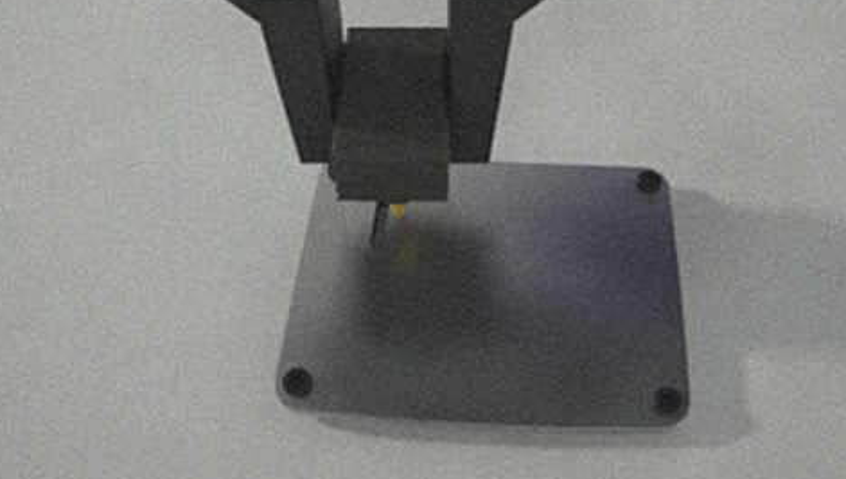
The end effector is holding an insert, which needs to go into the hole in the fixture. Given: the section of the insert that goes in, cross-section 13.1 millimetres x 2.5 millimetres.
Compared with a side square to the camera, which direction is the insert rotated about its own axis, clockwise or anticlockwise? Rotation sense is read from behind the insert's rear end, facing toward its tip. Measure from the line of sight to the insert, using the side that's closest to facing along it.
clockwise
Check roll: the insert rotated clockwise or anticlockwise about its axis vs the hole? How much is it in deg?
anticlockwise, 5 deg
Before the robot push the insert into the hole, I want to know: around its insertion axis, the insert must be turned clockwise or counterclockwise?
Clockwise
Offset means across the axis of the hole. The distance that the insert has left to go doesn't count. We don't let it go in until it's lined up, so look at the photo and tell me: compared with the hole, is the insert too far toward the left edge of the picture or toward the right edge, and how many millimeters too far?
Toward the right edge, 5 mm
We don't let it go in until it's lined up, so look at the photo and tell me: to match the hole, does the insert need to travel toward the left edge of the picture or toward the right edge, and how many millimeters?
Toward the left edge, 5 mm
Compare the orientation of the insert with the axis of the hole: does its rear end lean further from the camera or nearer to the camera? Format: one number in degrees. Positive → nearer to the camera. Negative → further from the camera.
-1
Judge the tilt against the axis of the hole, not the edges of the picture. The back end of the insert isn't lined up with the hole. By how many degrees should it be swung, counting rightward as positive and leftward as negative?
-3°
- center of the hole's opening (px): (380, 222)
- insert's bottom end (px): (399, 194)
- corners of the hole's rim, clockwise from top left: (377, 197), (390, 198), (383, 248), (368, 247)
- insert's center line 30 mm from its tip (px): (394, 100)
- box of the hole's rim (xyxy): [368, 197, 390, 248]
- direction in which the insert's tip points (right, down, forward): [0.00, 0.68, 0.73]
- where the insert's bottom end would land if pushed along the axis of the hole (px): (402, 213)
